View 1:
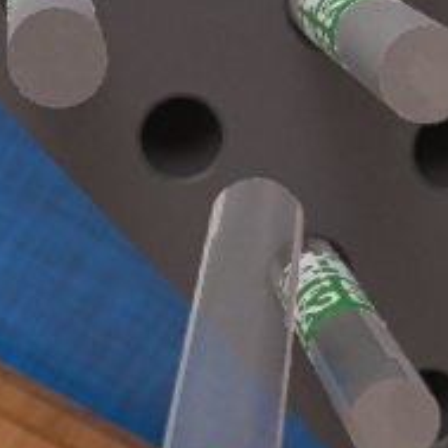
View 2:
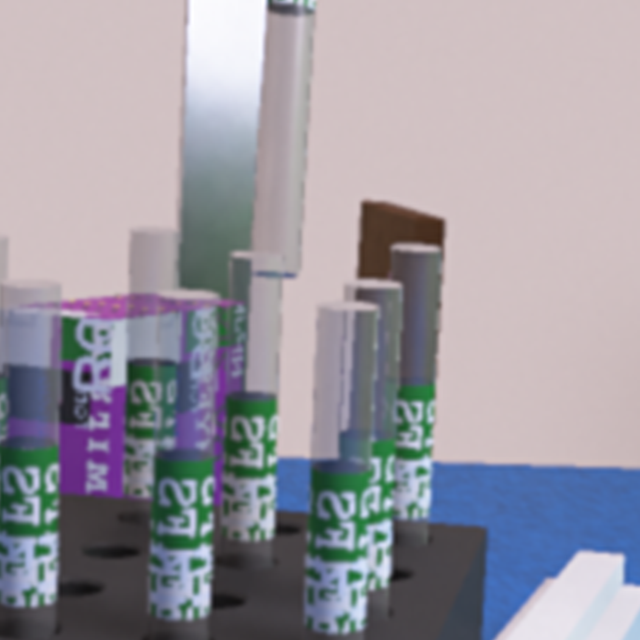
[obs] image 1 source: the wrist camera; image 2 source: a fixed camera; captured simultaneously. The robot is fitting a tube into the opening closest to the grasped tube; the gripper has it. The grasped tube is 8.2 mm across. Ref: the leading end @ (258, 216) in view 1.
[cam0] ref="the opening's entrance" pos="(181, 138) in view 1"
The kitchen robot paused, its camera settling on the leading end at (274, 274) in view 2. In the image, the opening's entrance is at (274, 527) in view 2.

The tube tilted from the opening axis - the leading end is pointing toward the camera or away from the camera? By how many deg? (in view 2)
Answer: toward, 17 degrees

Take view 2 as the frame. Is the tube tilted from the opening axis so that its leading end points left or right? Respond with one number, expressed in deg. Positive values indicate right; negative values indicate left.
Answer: -1

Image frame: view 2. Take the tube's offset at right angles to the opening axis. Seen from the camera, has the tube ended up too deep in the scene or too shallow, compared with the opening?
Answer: Too shallow

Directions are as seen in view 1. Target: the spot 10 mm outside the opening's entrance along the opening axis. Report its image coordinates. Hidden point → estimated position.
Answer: (190, 156)

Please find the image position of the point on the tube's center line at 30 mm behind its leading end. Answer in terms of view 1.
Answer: (230, 394)

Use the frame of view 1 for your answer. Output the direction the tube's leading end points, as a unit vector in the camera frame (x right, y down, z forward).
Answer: [0.09, -0.49, 0.87]

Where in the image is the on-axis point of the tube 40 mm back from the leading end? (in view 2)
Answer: (288, 34)

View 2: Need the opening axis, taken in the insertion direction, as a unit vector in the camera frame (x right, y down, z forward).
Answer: [-0.06, 0.98, 0.19]

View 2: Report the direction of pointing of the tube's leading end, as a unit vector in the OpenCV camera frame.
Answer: [-0.05, 0.99, -0.10]

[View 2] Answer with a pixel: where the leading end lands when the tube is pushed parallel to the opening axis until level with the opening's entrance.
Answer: (265, 531)

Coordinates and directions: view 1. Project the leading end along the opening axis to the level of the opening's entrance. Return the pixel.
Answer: (208, 126)

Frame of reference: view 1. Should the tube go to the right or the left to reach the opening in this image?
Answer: The left
